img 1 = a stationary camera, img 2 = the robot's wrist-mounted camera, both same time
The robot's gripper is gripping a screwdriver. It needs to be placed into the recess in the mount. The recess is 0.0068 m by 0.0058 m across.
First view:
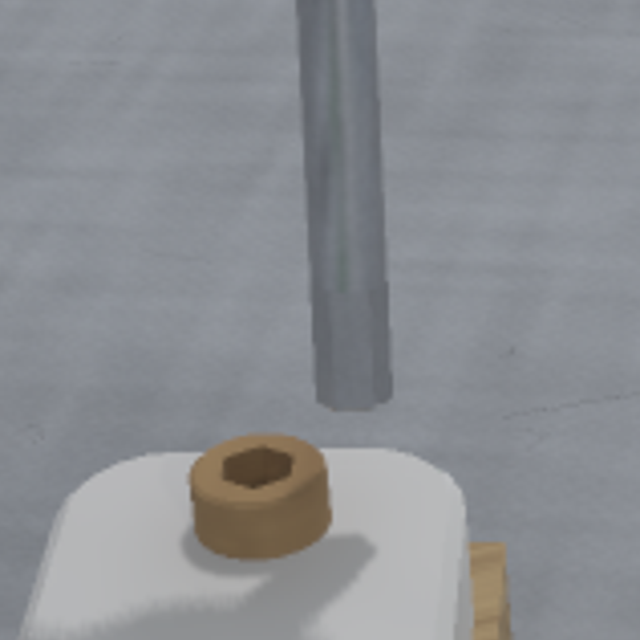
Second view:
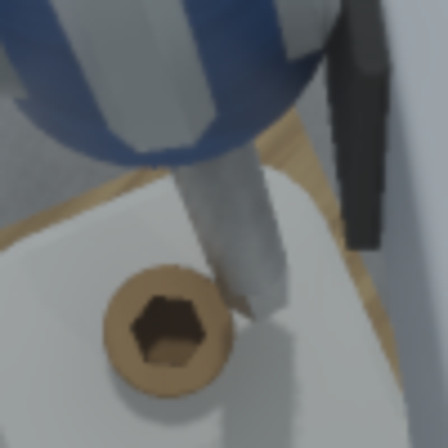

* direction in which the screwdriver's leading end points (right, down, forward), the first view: [0.05, 0.98, 0.20]
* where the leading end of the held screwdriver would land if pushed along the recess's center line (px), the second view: [256, 287]
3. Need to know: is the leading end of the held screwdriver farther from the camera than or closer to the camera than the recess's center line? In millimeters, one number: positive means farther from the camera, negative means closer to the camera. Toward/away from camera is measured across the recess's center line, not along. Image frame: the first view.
-1
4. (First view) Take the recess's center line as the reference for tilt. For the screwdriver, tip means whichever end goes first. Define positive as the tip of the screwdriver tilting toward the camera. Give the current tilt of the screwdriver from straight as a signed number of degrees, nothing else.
15
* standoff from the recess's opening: 6 mm
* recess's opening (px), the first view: [257, 467]
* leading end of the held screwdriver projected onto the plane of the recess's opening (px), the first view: [360, 462]
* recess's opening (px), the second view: [168, 331]
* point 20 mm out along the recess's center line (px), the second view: [162, 336]
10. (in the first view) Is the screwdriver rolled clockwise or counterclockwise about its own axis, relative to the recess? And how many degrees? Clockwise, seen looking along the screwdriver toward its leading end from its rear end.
clockwise, 23°
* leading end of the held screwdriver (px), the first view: [354, 403]
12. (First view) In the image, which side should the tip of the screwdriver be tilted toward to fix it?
Right
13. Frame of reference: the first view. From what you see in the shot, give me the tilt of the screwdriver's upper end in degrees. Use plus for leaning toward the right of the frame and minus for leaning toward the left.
3°
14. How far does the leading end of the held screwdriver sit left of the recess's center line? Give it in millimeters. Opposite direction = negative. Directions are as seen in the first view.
-8
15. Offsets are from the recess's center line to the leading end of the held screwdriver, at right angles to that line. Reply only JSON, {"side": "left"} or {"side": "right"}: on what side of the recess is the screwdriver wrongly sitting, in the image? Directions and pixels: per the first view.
{"side": "right"}
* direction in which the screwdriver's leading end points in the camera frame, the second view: [0.12, 0.37, 0.92]
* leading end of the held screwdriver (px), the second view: [257, 287]
